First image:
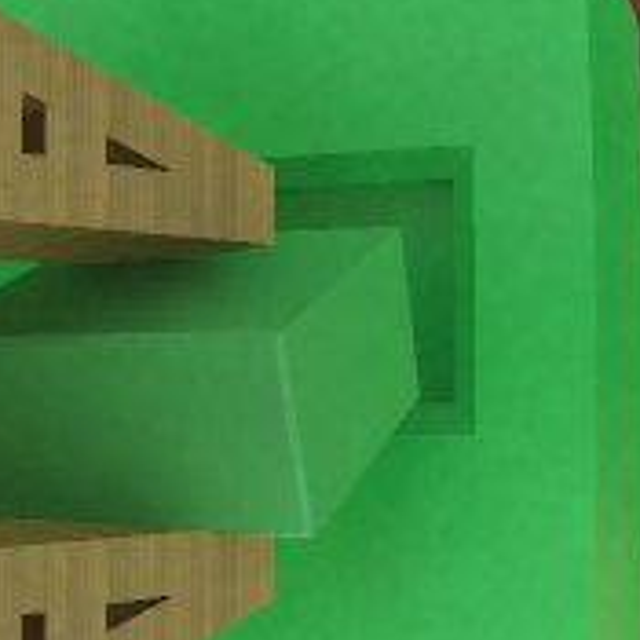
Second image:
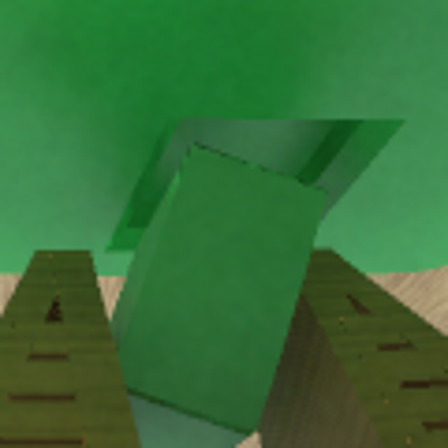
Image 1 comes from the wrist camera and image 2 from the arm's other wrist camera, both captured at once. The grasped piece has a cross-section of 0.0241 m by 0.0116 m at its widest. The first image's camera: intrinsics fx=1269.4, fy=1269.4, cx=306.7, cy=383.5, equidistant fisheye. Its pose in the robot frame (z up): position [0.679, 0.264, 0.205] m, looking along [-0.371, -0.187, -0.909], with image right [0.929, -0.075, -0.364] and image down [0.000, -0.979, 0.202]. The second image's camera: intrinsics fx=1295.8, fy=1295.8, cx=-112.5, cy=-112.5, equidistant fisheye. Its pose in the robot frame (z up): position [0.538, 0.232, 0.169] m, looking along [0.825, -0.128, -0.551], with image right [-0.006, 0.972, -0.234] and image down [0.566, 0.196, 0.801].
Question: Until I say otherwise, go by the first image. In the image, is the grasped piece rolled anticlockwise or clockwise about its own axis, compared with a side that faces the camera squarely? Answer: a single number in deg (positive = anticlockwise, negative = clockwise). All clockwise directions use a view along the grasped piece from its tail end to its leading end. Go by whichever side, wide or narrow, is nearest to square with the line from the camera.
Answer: -34
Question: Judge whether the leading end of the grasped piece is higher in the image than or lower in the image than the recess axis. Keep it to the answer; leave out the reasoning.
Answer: Lower
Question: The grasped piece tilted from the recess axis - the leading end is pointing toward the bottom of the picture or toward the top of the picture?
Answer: Up
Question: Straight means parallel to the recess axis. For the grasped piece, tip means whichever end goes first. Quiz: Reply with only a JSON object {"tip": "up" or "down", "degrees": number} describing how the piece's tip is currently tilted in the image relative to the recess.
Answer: {"tip": "up", "degrees": 21}
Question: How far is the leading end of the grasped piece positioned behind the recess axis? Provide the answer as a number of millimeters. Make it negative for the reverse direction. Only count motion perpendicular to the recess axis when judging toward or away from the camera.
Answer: -0.4
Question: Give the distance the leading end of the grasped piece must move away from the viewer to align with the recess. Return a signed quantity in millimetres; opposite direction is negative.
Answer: 0.4
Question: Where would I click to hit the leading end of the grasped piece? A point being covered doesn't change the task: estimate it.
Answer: (244, 314)
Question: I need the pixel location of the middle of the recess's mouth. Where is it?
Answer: (255, 294)
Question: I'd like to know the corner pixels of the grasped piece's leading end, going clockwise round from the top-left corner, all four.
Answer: (80, 241), (401, 224), (421, 393), (110, 391)
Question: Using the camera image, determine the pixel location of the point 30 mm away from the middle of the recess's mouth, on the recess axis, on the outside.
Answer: (7, 263)
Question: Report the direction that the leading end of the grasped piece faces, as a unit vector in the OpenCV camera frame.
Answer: [0.35, -0.37, 0.86]
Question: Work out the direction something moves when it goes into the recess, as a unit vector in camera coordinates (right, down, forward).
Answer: [0.37, -0.01, 0.93]
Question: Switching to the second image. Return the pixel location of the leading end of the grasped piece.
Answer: (225, 218)
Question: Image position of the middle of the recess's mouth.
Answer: (240, 194)
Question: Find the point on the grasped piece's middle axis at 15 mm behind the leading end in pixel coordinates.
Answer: (172, 375)
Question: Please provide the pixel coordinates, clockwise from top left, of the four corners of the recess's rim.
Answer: (188, 128), (376, 129), (281, 245), (126, 245)
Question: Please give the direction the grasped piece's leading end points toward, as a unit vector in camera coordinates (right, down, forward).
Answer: [0.40, -0.75, 0.53]
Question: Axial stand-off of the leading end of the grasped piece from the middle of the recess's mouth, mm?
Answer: 2.2 mm
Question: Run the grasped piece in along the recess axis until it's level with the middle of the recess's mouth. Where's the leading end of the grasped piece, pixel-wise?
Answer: (223, 195)
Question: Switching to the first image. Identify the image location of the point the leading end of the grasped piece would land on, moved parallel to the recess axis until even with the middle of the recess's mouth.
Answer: (257, 315)
